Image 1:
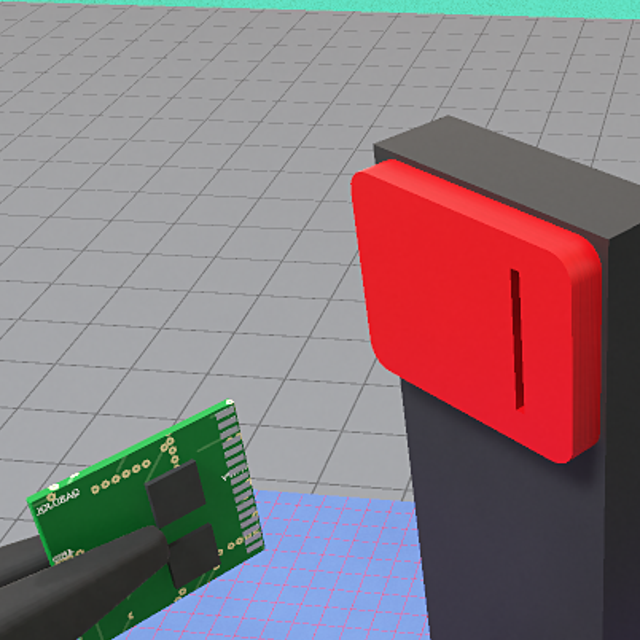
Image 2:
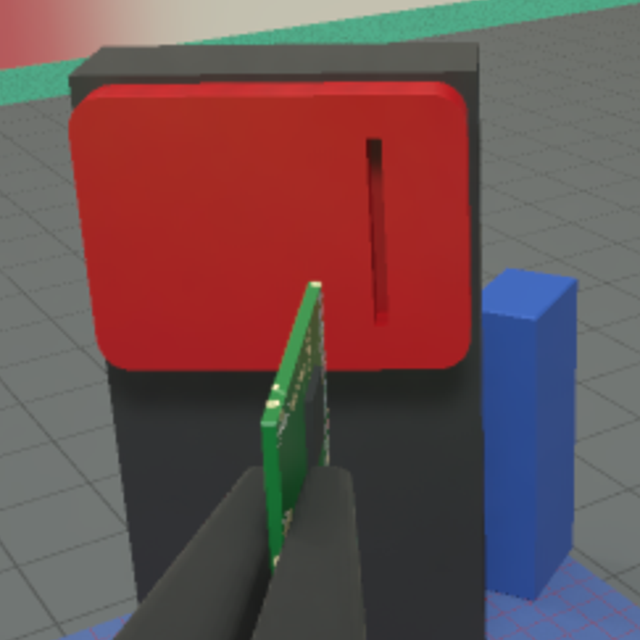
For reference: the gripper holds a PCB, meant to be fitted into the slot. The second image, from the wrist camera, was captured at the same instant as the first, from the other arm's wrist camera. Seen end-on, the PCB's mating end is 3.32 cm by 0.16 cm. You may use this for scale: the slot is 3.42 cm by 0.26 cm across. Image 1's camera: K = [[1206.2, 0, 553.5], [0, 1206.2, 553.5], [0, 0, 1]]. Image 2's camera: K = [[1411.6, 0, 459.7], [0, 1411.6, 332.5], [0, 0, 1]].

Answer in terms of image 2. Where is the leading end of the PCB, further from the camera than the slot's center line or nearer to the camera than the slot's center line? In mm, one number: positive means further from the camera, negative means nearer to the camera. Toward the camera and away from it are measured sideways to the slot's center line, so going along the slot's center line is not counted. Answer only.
-1.1

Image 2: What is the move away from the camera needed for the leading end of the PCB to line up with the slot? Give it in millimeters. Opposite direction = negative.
1.1

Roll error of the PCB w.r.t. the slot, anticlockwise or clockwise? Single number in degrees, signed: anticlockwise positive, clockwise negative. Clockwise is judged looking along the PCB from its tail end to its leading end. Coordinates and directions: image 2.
-0.9

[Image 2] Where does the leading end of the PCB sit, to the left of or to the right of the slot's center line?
left

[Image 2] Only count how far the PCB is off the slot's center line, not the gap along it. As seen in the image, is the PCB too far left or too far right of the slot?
Too far left
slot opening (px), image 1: (517, 344)
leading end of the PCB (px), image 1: (248, 477)
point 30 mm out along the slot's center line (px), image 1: (409, 403)
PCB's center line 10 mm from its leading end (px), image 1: (201, 502)
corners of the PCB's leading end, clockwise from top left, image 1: (229, 397), (234, 401), (266, 548), (261, 545)
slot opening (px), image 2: (377, 234)
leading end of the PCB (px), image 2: (320, 402)
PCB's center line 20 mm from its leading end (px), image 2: (300, 480)
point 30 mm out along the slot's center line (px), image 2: (361, 302)
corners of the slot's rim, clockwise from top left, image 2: (365, 138), (381, 138), (389, 325), (374, 325)
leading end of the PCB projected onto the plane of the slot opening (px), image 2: (367, 225)
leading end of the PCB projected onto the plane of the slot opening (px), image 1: (511, 334)

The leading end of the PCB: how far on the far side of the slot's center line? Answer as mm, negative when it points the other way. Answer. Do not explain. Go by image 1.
0.3
